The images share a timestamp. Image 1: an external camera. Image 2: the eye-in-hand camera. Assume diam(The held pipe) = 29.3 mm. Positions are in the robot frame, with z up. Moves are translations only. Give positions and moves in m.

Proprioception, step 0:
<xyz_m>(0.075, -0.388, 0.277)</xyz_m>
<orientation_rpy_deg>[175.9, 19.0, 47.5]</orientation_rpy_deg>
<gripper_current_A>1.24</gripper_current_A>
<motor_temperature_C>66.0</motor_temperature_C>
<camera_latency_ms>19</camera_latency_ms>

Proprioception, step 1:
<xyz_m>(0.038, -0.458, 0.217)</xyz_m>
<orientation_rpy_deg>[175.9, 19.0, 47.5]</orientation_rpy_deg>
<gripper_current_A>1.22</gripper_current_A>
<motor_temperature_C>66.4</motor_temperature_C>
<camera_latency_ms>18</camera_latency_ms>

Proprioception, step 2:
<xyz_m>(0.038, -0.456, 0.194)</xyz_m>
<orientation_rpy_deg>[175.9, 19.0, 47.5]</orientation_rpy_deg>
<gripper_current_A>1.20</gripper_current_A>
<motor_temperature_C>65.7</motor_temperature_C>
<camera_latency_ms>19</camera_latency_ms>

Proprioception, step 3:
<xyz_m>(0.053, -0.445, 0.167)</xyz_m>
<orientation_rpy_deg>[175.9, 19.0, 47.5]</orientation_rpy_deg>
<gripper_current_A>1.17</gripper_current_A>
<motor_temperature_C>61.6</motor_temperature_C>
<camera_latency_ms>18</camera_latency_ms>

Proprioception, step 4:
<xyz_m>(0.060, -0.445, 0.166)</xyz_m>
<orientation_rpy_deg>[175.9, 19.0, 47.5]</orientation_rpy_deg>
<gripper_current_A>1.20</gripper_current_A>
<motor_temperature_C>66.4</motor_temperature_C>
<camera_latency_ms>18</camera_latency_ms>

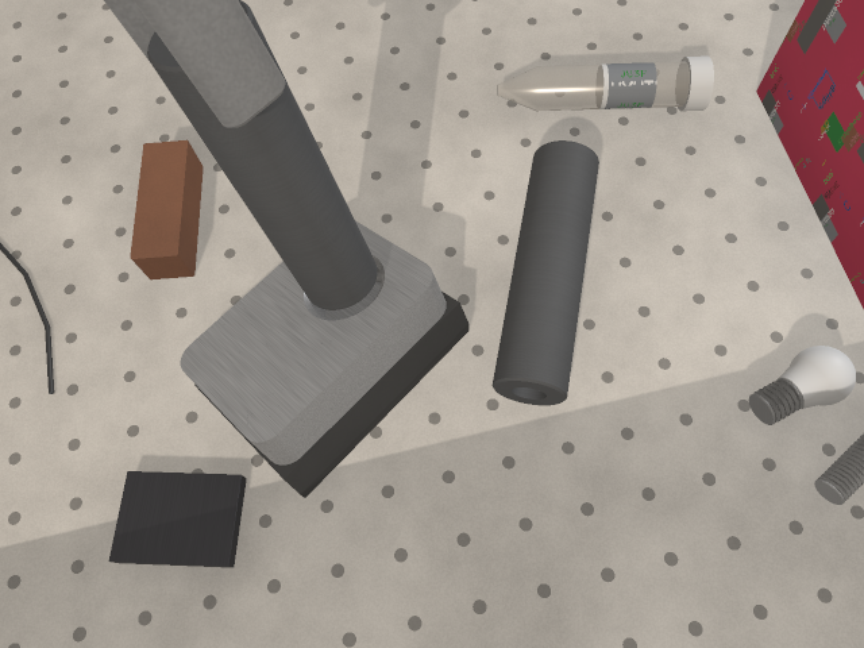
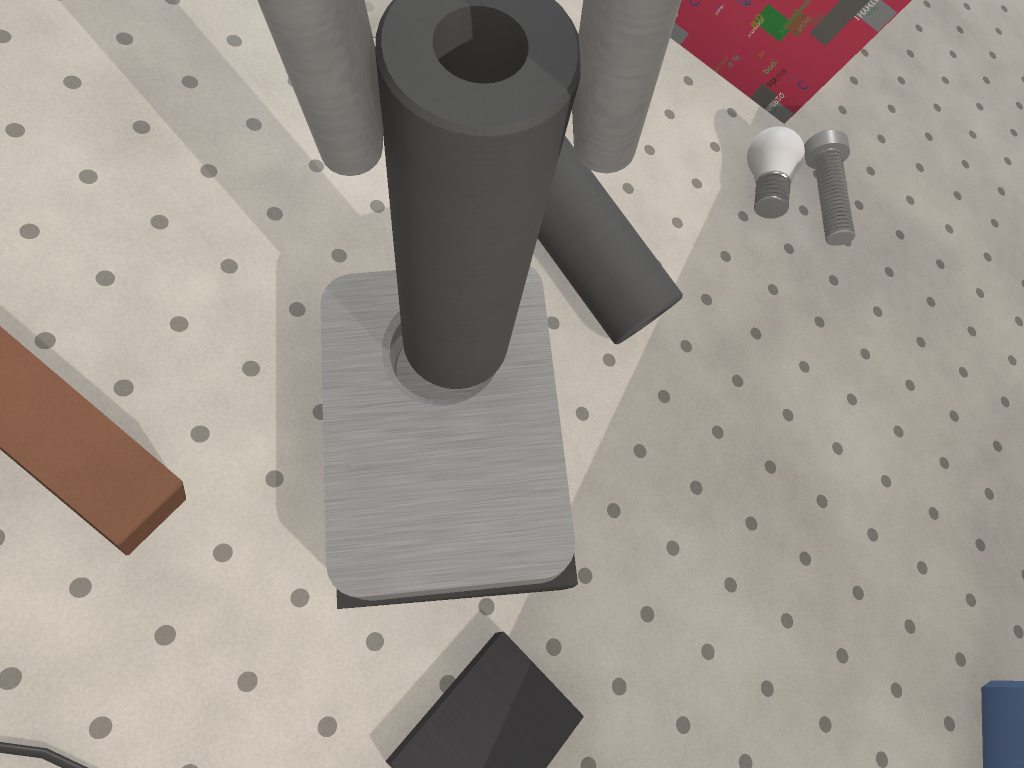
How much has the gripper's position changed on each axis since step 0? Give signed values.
(-0.015, -0.057, -0.111)
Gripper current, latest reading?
1.20 A
